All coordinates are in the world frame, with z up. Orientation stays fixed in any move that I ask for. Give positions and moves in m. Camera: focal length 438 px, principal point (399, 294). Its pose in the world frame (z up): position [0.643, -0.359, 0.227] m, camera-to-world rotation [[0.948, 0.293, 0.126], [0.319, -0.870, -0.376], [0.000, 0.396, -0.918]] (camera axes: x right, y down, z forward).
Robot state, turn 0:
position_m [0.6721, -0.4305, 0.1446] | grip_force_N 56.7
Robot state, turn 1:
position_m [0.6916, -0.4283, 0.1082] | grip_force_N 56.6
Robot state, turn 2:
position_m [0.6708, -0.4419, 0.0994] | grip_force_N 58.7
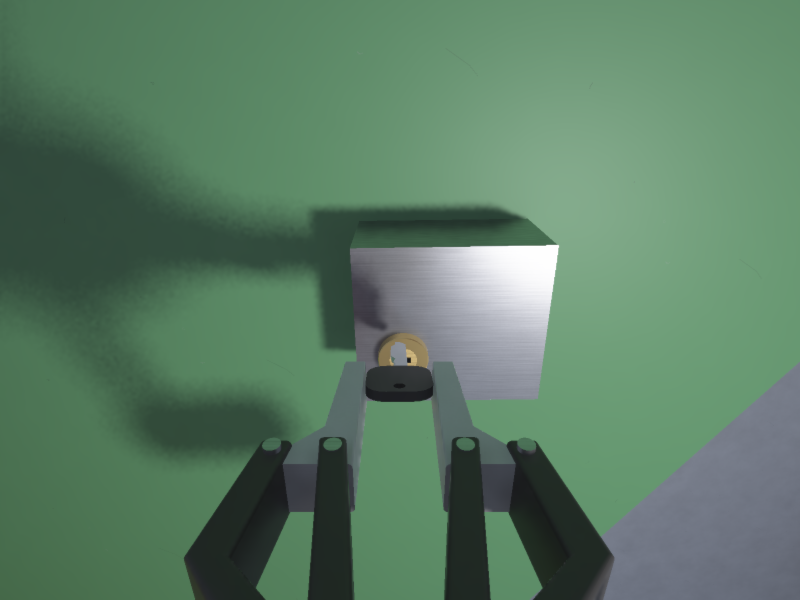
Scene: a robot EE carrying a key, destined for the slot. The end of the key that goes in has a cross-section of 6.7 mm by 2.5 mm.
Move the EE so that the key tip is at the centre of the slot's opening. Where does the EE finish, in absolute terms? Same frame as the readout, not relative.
[0.6774, -0.4534, 0.0910]

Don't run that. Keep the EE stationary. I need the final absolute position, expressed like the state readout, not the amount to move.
[0.6708, -0.4419, 0.0994]

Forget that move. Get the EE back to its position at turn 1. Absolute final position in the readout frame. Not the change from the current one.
[0.6916, -0.4283, 0.1082]
